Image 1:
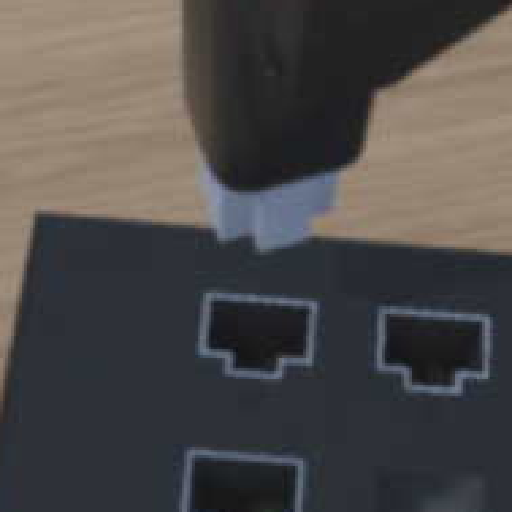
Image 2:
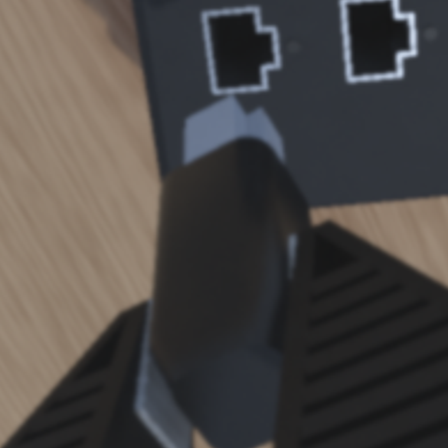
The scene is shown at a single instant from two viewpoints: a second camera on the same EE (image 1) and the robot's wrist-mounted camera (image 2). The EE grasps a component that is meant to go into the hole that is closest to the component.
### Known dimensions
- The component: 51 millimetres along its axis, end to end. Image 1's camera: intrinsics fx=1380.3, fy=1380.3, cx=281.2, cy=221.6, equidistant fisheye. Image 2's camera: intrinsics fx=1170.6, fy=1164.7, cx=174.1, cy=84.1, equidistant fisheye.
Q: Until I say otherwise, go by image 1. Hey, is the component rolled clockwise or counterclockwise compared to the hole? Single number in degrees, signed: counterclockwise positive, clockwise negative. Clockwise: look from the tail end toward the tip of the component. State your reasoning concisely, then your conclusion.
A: Across its tip, its midline runs from (210, 214) to (320, 184)
Matched to the hole, that would run from (207, 193) to (324, 205)
So it's rolled about 23° counterclockwise
=> +23

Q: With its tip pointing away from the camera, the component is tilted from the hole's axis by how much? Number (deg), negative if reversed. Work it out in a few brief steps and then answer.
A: If it were straight, the component would be seen about 32° from end-on
It's seen about 29° from end-on
Its tail end leans 32 - 29 = 3° toward the camera, so its tip points away from the camera
=> +3
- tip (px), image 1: (265, 199)
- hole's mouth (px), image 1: (258, 328)
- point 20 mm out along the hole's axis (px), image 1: (263, 243)
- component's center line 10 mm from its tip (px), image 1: (270, 147)
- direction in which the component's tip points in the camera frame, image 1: [-0.05, 0.47, 0.88]
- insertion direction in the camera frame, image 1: [-0.04, 0.51, 0.86]
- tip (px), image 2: (232, 142)
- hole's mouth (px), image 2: (235, 51)
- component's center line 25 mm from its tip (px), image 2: (237, 247)
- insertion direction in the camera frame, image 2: [0.07, -0.42, 0.91]
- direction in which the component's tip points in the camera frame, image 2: [0.02, -0.40, 0.92]
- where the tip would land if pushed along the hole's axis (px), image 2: (237, 51)
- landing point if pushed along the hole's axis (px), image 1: (257, 330)

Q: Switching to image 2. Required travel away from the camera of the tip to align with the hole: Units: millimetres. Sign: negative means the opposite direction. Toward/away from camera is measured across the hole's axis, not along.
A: 0.0

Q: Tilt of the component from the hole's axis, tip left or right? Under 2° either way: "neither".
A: left

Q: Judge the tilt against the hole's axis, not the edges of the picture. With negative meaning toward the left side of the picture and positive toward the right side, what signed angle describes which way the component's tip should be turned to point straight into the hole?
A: +2°
